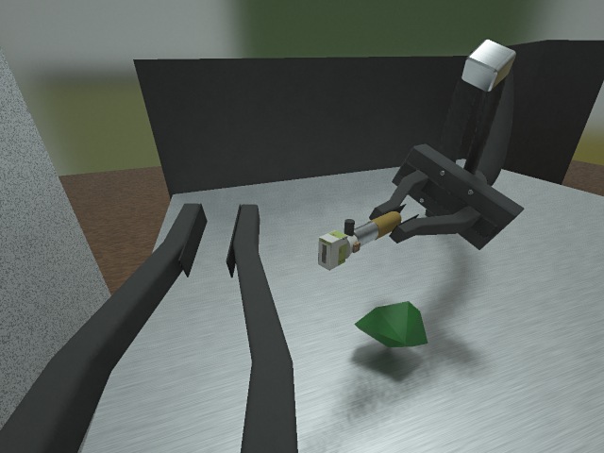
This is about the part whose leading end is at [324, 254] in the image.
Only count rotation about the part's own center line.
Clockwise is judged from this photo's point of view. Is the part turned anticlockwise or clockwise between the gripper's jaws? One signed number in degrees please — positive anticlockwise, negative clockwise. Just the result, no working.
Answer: 24
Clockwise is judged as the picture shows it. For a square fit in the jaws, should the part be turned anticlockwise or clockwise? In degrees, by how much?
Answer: clockwise, 24°
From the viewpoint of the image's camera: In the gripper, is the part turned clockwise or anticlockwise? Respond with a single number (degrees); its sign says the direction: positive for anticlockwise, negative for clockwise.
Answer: 24
